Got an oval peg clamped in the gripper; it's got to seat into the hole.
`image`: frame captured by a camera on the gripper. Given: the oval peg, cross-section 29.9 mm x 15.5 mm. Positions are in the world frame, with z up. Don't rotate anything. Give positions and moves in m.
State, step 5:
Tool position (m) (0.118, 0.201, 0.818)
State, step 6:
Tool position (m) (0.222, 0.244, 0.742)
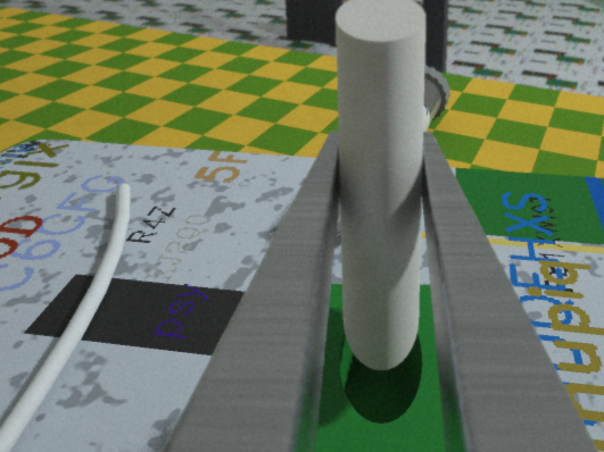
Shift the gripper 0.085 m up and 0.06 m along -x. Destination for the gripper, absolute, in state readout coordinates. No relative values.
(0.162, 0.244, 0.827)
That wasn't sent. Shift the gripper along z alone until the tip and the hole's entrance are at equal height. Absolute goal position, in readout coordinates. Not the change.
(0.222, 0.244, 0.731)
